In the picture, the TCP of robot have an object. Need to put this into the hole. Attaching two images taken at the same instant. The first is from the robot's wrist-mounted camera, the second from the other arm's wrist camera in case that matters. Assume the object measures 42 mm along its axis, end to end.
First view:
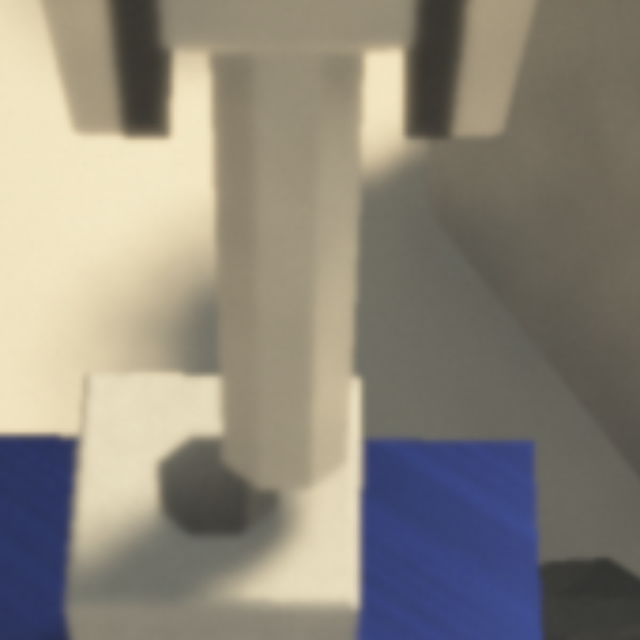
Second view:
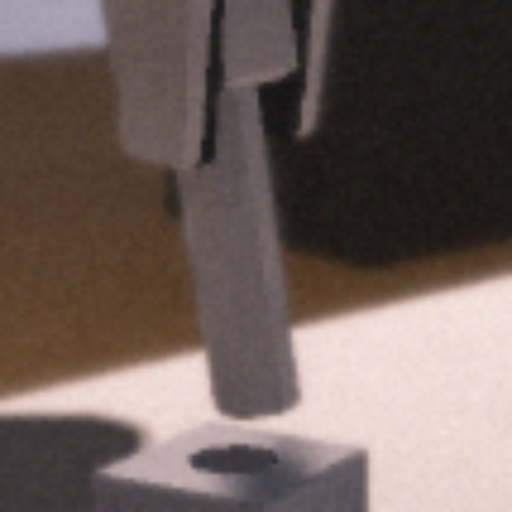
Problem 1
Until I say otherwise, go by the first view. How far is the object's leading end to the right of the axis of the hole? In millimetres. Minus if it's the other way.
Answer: +4.2
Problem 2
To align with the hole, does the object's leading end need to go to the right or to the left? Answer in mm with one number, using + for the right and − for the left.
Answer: -4.2
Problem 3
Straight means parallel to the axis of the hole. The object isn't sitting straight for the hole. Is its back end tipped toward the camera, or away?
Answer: Away
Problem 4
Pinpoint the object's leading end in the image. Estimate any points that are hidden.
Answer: (285, 448)
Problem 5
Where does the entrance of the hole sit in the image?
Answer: (216, 484)
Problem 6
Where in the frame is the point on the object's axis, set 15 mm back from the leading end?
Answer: (286, 237)
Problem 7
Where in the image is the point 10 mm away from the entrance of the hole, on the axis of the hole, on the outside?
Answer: (211, 372)
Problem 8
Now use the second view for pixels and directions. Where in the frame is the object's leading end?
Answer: (258, 409)
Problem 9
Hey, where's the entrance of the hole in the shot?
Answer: (233, 459)
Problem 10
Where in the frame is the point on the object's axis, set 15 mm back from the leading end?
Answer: (233, 244)
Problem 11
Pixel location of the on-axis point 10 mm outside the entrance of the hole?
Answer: (228, 350)
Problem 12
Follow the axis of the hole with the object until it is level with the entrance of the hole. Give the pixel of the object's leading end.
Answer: (260, 445)
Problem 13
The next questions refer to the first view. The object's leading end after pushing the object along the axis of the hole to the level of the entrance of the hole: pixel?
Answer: (285, 485)
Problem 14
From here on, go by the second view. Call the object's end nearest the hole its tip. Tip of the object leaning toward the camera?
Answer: Yes
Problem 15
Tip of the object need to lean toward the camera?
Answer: No
